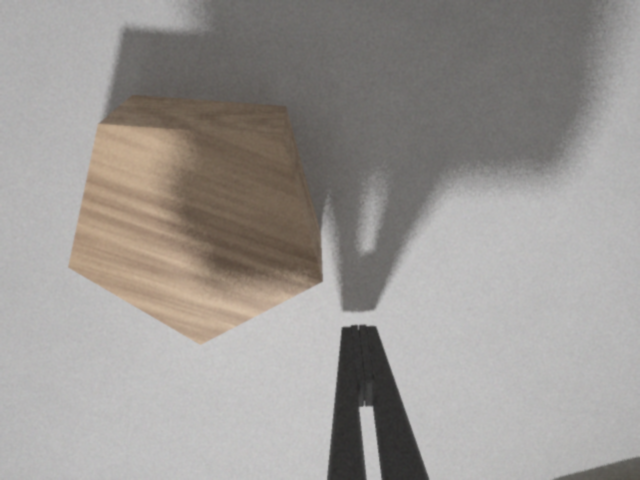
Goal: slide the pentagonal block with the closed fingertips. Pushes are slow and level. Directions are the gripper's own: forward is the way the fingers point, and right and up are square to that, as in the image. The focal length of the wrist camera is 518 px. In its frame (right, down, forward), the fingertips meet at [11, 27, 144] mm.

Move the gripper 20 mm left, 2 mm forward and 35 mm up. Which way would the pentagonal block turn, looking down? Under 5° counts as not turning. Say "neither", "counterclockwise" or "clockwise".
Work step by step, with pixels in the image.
The push goes from [358, 336] to [278, 226].
In the image, it goes mostly up.
The center of mass is at [204, 215].
The push's line passes right of the center of mass.
Pushing up, right of the center of mass, turns it counterclockwise.
Answer: counterclockwise

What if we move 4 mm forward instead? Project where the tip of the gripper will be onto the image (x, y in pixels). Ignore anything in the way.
[356, 325]

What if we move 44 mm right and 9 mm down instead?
[510, 353]

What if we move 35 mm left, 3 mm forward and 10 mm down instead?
[238, 356]
